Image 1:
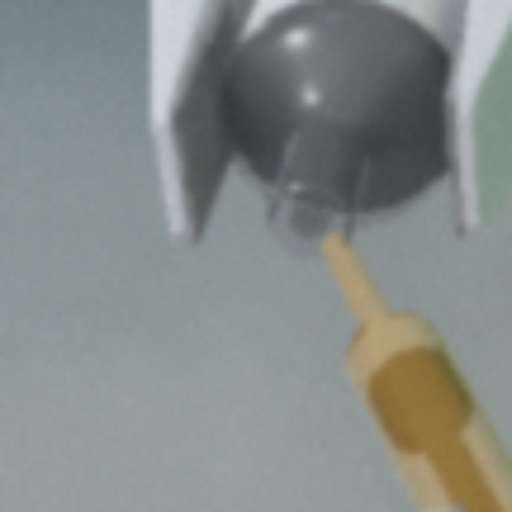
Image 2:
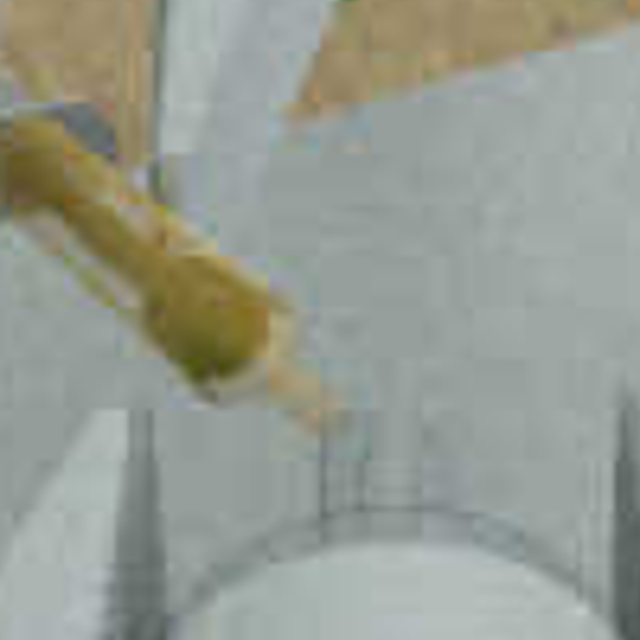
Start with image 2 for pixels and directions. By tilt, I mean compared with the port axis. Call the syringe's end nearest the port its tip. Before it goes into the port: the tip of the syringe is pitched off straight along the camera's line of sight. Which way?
Toward the lens
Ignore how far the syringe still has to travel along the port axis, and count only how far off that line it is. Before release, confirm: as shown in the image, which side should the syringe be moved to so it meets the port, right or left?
Right
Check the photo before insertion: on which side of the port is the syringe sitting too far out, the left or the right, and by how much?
The left, 3.4 mm
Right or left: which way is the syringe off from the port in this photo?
It's off to the left.
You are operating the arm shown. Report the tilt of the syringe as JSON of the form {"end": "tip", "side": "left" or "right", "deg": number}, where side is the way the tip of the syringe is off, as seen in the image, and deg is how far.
{"end": "tip", "side": "right", "deg": 25}
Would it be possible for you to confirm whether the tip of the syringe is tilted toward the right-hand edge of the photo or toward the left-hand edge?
It is tilted toward the right-hand edge.
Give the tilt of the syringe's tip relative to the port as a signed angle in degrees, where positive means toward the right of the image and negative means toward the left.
+25°
